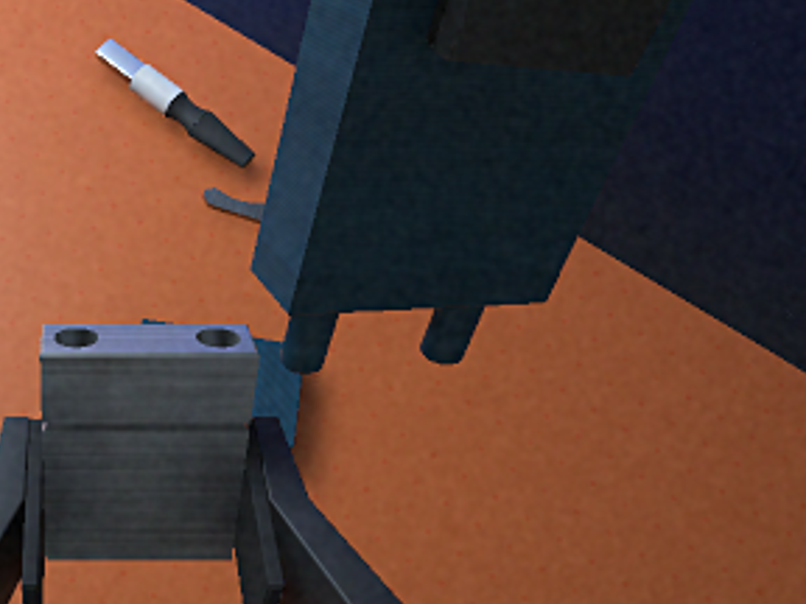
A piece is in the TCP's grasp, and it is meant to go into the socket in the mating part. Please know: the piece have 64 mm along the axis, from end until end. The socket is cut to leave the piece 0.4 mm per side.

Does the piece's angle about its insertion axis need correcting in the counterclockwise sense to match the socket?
No.

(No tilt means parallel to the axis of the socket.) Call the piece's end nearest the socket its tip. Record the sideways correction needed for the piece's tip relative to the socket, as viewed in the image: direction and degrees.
Right, 5.4°

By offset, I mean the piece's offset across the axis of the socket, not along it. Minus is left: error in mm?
30.2 mm

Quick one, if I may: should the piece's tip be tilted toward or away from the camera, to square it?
Toward

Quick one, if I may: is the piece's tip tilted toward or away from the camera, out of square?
Away

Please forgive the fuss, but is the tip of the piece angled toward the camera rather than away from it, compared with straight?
No

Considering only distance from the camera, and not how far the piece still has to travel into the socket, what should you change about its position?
Move it farther from the camera
